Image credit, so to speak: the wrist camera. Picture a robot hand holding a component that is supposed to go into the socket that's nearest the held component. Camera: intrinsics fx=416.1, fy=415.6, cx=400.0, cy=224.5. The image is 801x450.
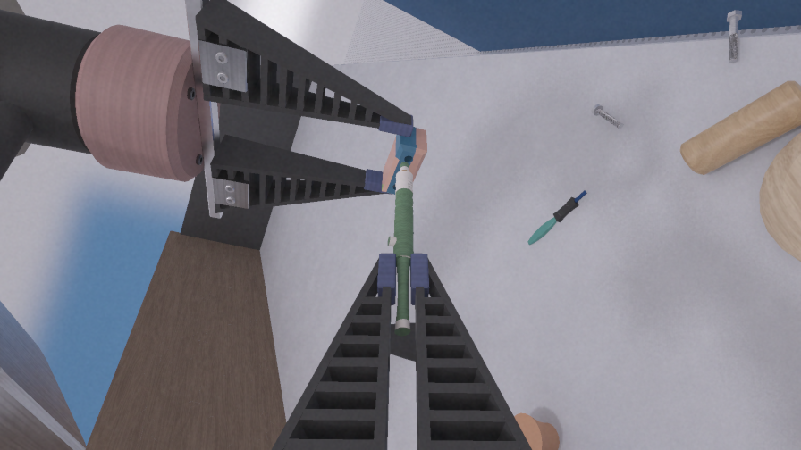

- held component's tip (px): (404, 165)
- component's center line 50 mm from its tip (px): (403, 258)
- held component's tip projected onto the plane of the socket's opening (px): (404, 154)
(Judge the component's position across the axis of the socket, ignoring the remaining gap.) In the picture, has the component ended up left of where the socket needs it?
Yes
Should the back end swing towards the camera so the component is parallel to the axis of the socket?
yes
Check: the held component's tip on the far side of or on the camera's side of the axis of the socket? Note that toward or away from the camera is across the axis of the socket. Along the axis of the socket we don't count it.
camera's side
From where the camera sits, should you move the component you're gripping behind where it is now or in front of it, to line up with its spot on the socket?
Behind
